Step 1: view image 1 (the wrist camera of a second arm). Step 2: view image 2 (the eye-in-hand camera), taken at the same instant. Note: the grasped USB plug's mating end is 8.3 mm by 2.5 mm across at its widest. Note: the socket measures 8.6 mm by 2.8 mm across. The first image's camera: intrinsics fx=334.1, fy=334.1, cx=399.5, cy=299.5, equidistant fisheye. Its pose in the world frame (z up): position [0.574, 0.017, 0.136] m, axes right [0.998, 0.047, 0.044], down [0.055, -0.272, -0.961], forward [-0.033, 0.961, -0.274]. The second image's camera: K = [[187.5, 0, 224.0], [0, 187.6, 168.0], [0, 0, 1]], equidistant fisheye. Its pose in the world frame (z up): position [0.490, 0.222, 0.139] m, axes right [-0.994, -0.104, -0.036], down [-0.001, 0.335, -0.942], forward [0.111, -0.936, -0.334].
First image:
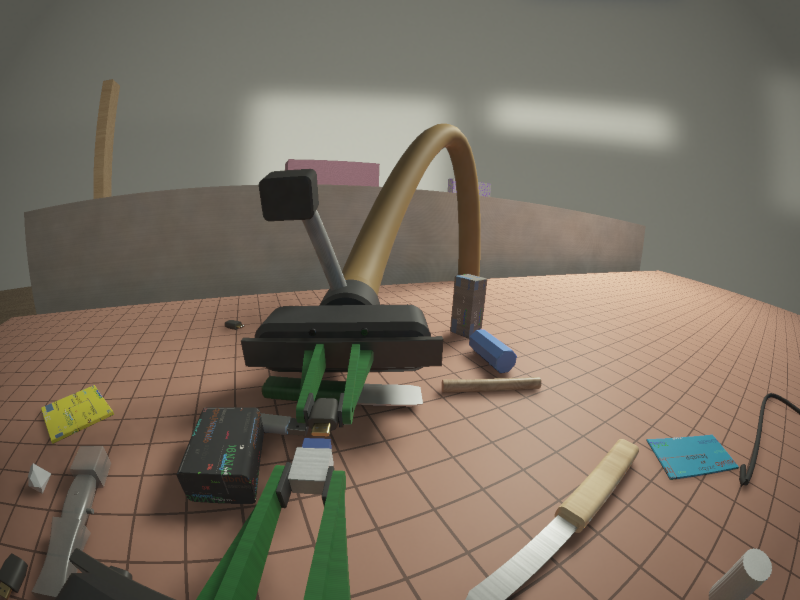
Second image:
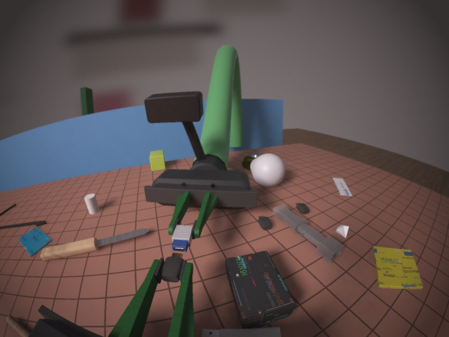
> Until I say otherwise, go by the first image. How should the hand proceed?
It's lined up and straight, so slide it straight in.
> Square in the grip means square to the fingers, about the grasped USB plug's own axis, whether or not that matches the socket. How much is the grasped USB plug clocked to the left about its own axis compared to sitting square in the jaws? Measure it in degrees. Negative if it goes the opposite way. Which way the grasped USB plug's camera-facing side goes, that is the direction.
0
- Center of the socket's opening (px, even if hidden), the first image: [318, 442]
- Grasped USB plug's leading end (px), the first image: [320, 434]
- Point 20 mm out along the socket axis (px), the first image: [324, 415]
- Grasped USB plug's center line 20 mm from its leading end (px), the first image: [326, 408]
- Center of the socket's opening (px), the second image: [179, 249]
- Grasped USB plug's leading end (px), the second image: [177, 254]
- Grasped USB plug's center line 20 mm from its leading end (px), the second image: [171, 274]
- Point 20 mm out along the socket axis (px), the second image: [173, 268]
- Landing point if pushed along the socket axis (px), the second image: [179, 249]
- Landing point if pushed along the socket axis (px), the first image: [318, 442]
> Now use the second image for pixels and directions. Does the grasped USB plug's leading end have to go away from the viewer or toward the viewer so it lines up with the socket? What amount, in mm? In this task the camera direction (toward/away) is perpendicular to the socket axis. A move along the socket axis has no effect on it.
0.0 mm
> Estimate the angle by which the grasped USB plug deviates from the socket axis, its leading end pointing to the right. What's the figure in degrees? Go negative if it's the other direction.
0
